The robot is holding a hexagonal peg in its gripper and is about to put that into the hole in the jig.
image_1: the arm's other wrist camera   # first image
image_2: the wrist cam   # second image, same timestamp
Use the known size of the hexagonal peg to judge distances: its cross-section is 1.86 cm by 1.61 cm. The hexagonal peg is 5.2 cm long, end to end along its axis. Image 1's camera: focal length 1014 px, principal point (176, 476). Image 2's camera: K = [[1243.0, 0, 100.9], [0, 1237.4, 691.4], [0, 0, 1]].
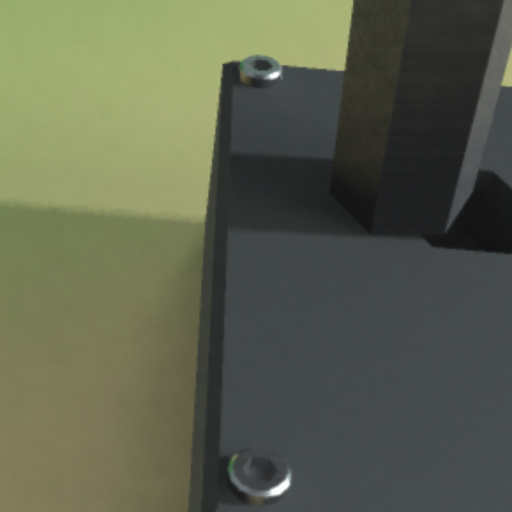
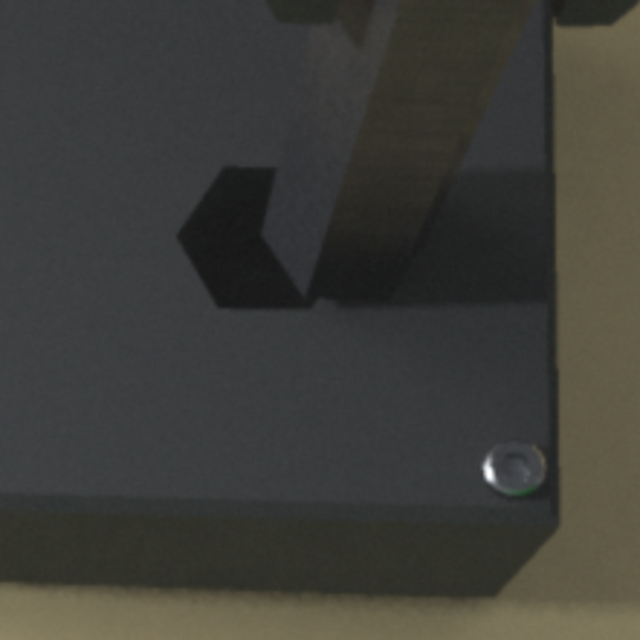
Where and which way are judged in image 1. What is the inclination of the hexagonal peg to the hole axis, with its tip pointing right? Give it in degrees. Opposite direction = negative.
4
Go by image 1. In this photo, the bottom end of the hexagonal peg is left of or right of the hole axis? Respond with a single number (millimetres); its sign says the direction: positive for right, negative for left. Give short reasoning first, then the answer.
Tip at (400, 192), hole at (463, 207)
Gap along the axis ≈ 1.2 mm
Pushed straight in, it lands at (398, 199)
Its miss has a component of 64.5 px left
Scale that way ≈ 7.69 px/mm
Offset = 64.5 / 7.69 = 8.4 mm
Final answer: -8.4
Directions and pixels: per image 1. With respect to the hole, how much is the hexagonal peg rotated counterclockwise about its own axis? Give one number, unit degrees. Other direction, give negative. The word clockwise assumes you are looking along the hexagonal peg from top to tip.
2
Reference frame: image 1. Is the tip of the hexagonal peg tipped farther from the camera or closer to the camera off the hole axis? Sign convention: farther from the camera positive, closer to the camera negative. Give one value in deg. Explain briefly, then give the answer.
If it were straight, the hexagonal peg would be seen about 56° from end-on
It's seen about 51° from end-on
Its top leans 56 - 51 = 5° closer to the camera, so its tip points farther from the camera
Final answer: 5
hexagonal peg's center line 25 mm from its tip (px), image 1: (436, 12)
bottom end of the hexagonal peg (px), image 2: (344, 236)
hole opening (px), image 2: (266, 237)
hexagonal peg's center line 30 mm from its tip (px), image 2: (416, 29)
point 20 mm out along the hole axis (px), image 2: (279, 126)
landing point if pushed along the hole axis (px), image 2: (343, 241)
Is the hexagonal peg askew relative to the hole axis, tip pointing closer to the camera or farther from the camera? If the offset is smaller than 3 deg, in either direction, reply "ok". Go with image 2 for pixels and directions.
closer
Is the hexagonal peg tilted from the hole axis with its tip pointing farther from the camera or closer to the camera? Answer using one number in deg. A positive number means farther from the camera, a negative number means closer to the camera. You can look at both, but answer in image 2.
-5
